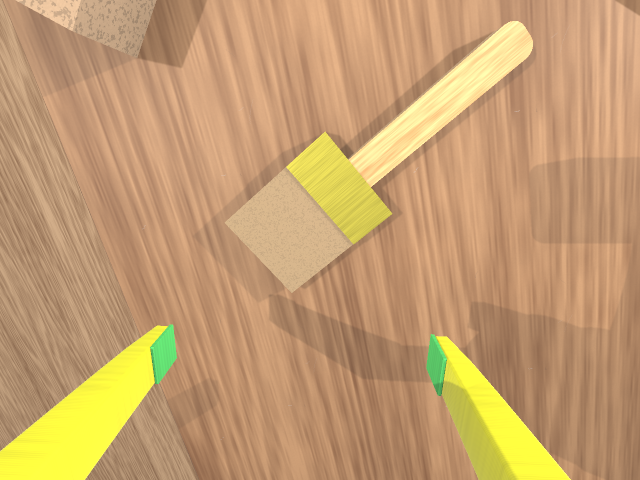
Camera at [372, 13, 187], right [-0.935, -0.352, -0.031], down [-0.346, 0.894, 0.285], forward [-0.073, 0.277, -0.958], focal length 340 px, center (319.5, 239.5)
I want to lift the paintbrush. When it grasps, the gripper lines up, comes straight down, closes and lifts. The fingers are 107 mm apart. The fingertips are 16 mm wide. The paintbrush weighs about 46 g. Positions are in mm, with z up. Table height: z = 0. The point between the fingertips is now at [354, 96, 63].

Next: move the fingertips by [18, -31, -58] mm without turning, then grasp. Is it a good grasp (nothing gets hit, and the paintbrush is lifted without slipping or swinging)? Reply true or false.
true

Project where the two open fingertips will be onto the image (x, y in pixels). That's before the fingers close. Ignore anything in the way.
[201, 226] and [394, 232]

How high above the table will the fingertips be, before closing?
5 mm
